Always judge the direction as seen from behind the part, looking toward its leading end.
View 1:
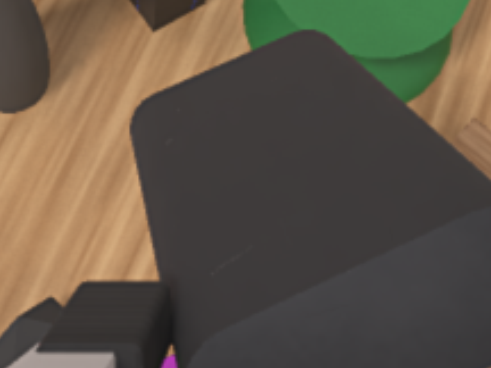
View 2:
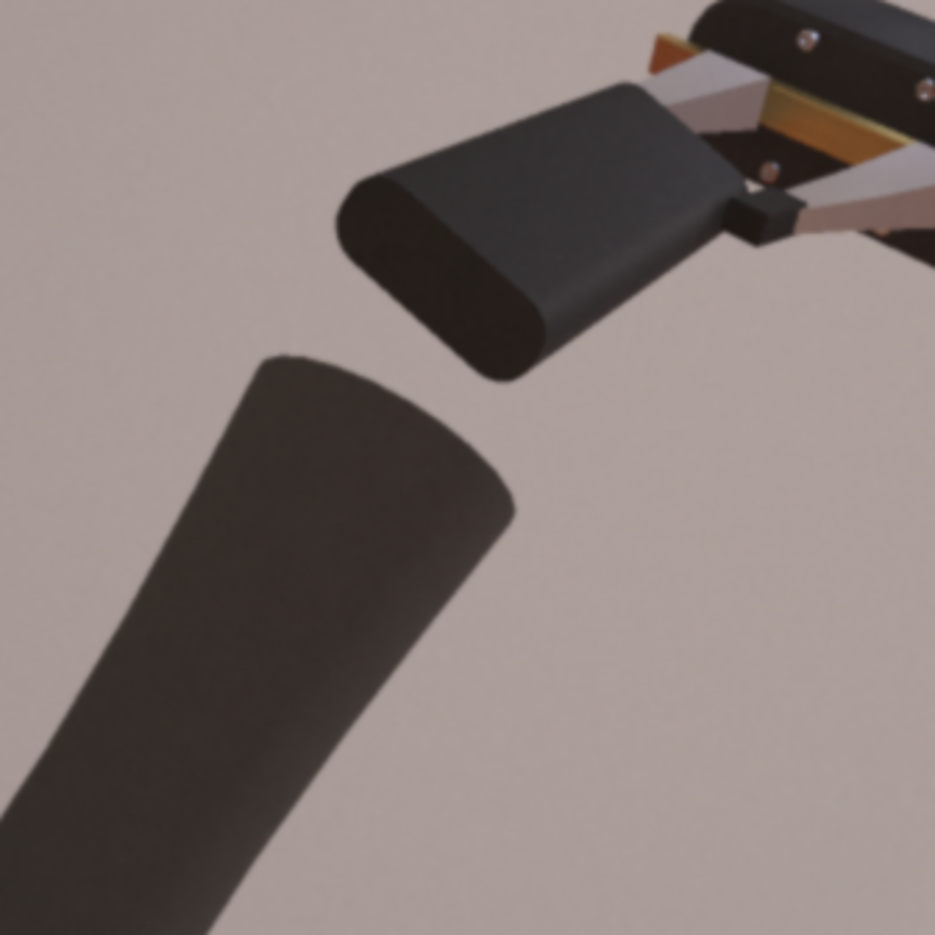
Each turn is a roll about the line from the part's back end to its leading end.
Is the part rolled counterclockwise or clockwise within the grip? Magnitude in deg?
21° counterclockwise

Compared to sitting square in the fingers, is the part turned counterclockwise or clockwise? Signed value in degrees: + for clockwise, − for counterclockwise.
-21
